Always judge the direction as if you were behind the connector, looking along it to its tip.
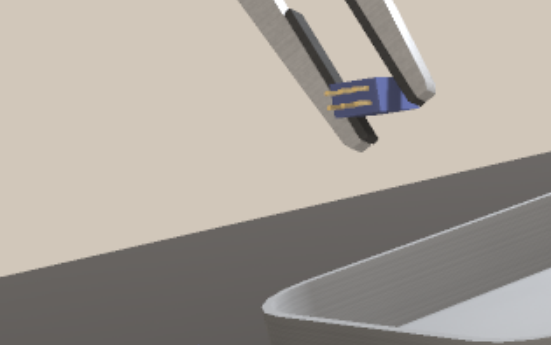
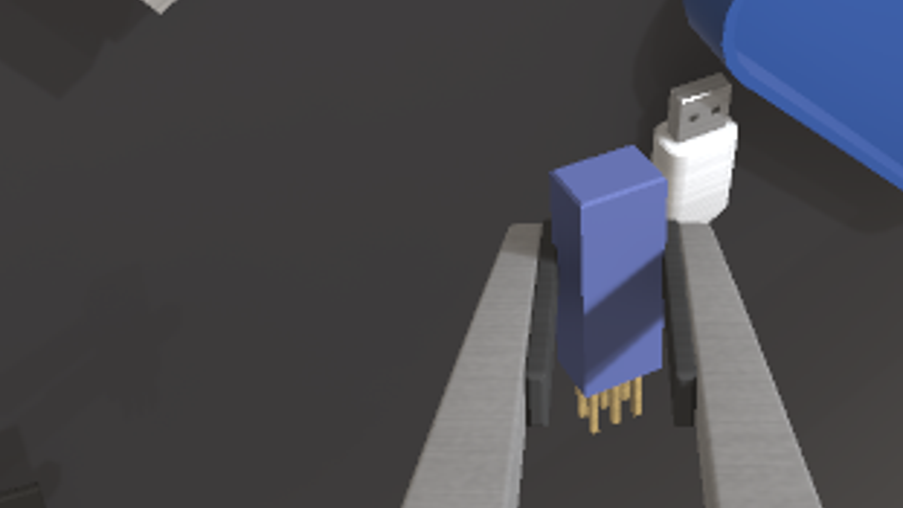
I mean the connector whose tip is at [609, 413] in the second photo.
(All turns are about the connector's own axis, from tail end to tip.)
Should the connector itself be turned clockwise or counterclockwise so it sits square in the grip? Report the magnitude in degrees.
clockwise, 28 degrees

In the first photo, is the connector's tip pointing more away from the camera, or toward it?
toward
